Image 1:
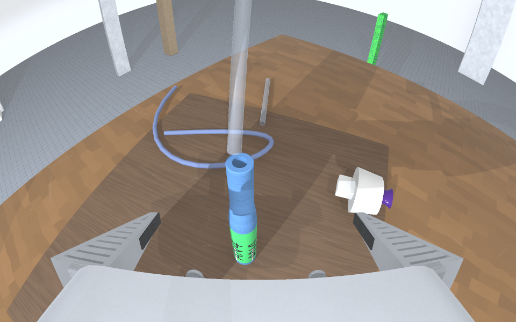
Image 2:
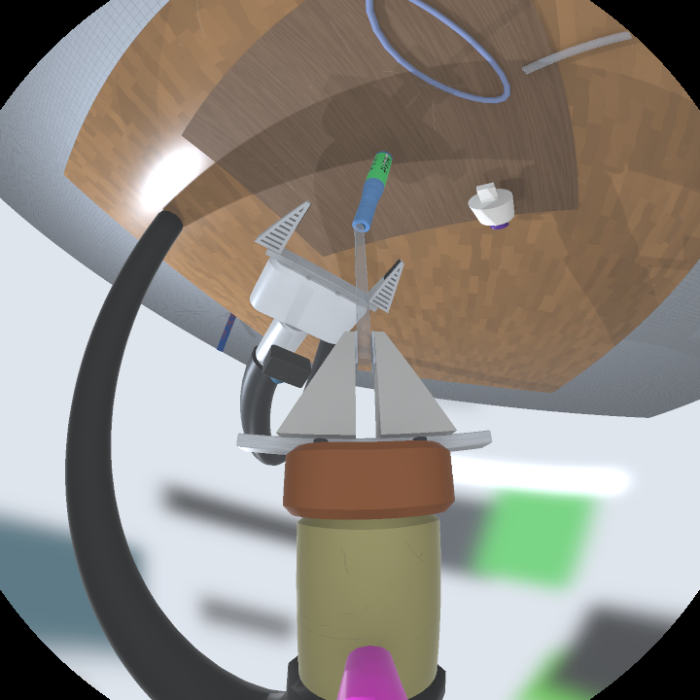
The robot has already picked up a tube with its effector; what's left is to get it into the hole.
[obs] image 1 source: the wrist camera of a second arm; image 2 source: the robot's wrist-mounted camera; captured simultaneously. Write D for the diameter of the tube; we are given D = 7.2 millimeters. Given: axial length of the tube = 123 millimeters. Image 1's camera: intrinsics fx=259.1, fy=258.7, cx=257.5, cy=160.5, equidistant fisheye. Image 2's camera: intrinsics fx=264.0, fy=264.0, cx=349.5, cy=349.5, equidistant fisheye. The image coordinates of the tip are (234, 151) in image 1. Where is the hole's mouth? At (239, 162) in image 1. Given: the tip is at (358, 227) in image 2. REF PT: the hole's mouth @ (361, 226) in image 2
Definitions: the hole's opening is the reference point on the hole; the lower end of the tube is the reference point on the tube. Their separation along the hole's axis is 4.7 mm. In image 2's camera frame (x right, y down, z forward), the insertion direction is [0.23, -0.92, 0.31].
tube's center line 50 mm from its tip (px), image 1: (239, 50)
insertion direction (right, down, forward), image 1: [-0.02, 0.69, 0.73]
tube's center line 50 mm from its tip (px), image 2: (360, 264)
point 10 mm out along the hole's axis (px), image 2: (358, 234)
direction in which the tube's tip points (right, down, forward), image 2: [0.00, -0.84, 0.55]
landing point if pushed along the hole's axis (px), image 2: (360, 223)
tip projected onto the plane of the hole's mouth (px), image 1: (234, 158)
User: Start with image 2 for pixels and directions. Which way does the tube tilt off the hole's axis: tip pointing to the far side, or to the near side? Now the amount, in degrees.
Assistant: far side, 17°
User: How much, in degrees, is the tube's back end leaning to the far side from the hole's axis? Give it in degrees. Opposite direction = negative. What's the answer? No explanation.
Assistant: -17
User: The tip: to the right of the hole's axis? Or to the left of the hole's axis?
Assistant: left
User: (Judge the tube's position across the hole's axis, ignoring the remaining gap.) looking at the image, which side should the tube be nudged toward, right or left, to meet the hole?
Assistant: right
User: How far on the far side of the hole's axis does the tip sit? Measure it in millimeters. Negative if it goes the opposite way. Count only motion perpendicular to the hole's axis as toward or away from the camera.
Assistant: -3.5
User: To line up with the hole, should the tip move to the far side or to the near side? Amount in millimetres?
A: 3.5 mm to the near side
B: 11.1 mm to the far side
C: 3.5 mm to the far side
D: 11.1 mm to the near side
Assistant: C
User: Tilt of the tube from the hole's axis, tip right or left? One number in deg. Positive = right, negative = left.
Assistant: -10
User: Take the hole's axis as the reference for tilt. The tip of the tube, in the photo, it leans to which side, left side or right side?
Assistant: left
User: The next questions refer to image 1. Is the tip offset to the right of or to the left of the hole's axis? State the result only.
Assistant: left
